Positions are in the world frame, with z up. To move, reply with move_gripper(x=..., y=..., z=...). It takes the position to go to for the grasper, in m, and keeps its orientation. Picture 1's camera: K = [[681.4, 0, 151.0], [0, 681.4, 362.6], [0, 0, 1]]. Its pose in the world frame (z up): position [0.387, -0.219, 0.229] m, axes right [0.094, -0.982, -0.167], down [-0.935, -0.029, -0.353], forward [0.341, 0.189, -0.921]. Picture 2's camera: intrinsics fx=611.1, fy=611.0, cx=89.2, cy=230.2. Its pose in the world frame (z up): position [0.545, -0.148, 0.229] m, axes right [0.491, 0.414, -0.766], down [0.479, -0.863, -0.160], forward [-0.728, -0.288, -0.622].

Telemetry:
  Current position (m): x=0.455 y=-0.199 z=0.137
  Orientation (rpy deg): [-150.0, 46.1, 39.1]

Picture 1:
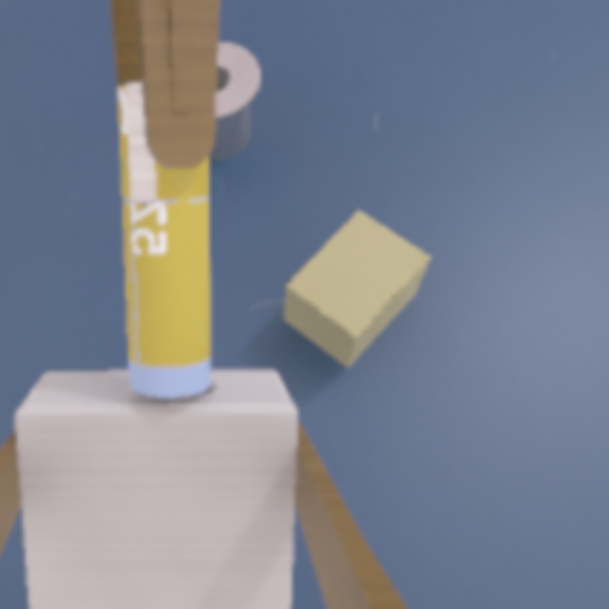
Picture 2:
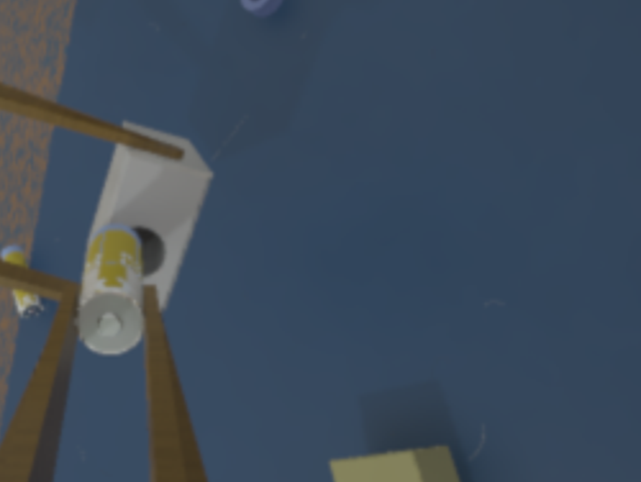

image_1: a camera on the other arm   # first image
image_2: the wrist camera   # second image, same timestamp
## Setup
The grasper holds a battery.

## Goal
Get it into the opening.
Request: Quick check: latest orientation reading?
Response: [-150.0, 46.1, 39.1]

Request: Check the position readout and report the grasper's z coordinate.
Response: 0.137

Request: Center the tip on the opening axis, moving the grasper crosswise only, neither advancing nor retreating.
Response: move_gripper(x=0.459, y=-0.198, z=0.131)
